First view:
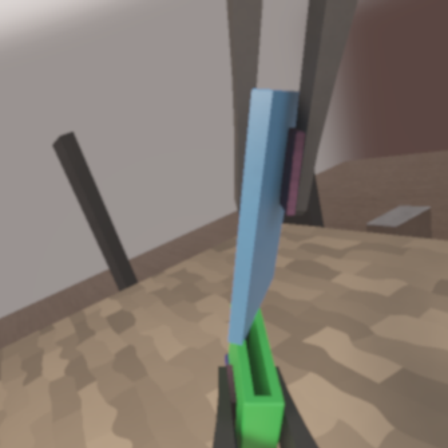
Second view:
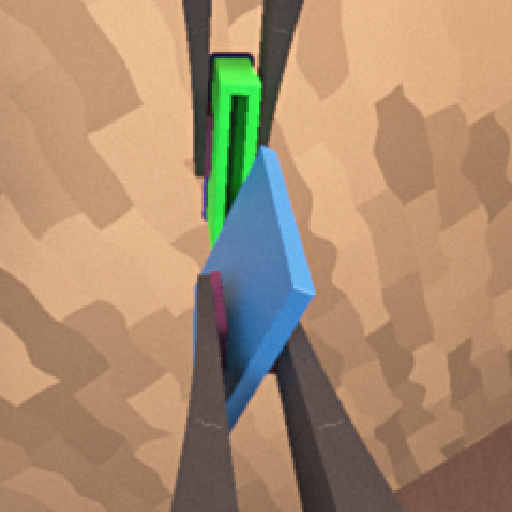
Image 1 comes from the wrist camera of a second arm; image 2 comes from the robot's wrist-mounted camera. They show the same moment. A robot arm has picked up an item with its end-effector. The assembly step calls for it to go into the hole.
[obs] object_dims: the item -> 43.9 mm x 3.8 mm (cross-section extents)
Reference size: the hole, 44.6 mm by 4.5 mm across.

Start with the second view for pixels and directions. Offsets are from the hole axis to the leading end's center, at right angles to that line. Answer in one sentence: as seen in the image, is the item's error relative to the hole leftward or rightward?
Its error is leftward.
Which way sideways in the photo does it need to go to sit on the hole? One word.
right
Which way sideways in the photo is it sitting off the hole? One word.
left
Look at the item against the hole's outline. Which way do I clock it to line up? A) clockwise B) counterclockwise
B
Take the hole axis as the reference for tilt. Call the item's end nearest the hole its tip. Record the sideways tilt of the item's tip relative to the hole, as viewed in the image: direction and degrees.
Right, 3°
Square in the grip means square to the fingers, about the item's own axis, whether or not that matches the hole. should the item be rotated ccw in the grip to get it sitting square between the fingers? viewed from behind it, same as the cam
yes
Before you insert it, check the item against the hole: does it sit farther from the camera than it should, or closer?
Farther
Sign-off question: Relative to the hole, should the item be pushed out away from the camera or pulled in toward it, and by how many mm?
In toward the camera, 8.5 mm
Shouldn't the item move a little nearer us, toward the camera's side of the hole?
Yes
